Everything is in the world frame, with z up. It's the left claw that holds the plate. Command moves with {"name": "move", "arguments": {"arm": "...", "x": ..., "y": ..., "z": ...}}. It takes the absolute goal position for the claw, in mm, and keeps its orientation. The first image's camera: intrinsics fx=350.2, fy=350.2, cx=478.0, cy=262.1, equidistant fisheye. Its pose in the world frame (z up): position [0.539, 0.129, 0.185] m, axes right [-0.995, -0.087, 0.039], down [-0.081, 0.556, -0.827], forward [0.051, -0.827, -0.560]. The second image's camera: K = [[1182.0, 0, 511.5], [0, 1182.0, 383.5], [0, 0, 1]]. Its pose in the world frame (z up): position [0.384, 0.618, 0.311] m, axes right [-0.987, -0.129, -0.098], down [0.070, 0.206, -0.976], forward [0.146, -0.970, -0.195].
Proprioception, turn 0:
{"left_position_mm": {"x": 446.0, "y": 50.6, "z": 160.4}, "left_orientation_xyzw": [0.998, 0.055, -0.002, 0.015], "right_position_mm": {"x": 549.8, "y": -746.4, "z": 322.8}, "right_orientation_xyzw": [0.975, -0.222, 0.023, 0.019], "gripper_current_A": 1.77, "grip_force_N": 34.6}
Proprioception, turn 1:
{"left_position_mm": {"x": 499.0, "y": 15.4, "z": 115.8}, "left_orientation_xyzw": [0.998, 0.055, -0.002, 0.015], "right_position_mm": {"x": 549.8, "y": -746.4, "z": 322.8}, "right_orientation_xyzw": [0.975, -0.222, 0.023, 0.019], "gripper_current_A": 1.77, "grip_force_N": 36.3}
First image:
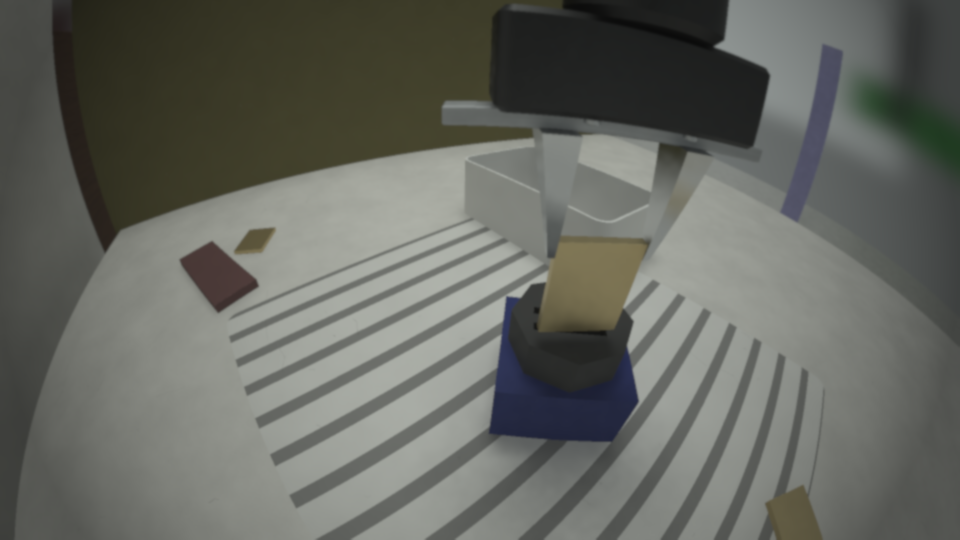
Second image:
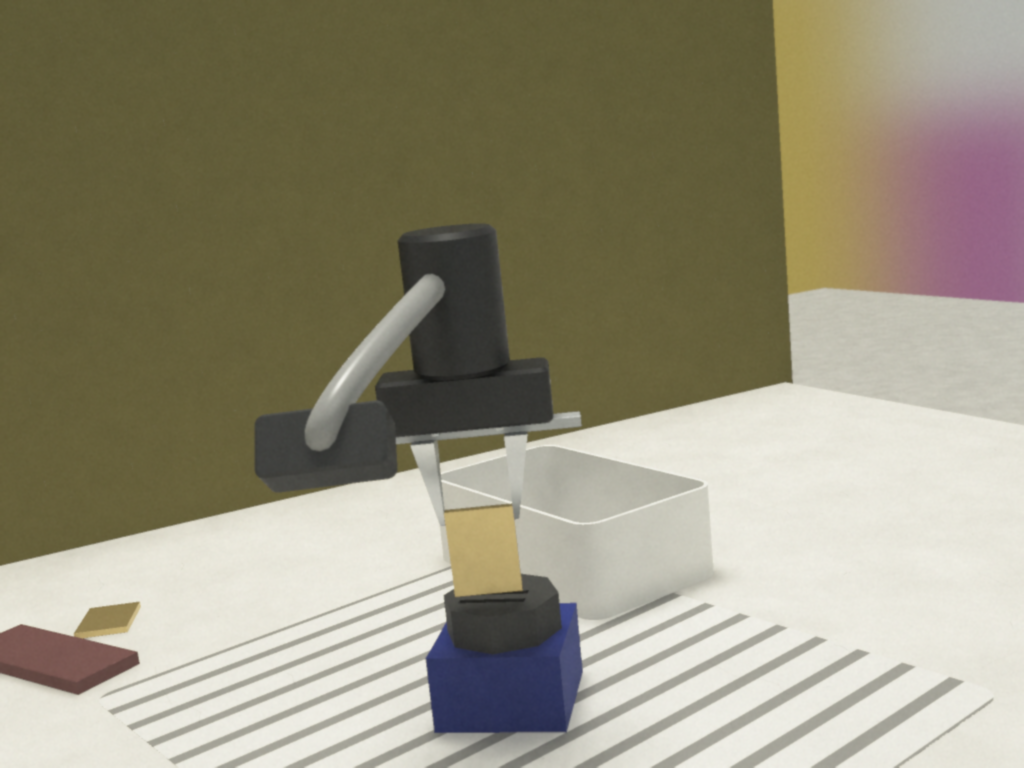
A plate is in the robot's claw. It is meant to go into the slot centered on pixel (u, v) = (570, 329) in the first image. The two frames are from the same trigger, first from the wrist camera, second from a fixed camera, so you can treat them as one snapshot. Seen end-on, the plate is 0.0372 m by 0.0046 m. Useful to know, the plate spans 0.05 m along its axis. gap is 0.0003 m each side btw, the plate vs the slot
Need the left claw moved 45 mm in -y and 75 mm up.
{"name": "move", "arguments": {"arm": "left", "x": 499.0, "y": -29.6, "z": 190.8}}
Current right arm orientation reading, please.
[0.975, -0.222, 0.023, 0.019]
